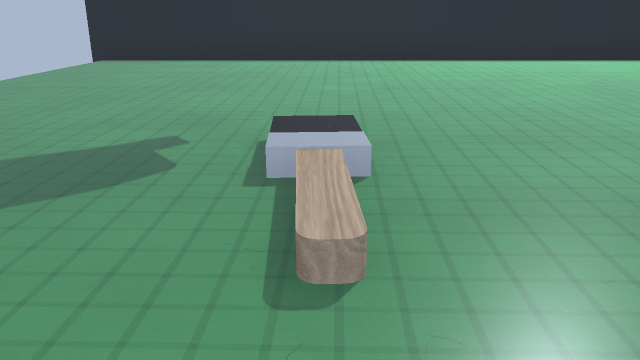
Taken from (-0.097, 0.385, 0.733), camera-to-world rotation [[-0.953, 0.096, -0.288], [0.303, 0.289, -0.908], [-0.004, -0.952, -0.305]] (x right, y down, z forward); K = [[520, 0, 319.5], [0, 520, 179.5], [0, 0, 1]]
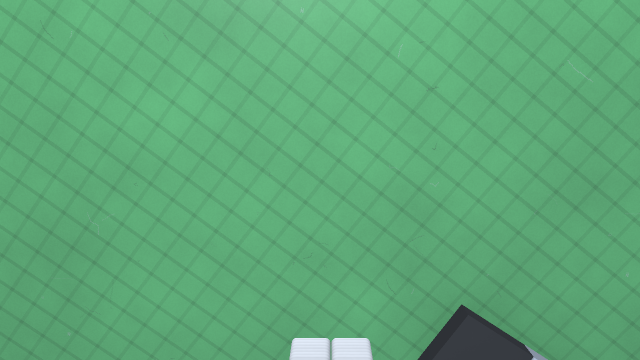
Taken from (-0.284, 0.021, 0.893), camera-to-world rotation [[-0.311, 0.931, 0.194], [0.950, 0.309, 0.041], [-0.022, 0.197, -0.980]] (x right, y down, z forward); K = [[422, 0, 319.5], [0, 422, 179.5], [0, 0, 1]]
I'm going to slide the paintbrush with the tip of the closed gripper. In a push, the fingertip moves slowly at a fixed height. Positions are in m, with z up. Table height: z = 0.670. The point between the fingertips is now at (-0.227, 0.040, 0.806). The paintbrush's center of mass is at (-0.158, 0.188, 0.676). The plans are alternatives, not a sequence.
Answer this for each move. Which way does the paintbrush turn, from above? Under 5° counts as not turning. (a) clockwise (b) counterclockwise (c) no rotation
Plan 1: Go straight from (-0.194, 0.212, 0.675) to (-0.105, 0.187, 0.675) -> a
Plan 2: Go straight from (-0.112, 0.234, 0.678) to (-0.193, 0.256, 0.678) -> b
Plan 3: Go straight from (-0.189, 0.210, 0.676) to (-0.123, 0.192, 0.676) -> a
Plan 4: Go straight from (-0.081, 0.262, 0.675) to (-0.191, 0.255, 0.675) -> b
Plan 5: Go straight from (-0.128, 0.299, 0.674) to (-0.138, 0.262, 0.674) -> c
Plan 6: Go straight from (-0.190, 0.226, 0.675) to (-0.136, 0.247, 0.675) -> a
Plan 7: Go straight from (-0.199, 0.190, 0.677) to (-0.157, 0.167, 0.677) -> b
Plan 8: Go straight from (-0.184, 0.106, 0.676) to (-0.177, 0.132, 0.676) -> c
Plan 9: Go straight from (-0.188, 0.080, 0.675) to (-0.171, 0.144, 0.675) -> c
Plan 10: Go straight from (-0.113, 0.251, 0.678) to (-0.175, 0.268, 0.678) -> b
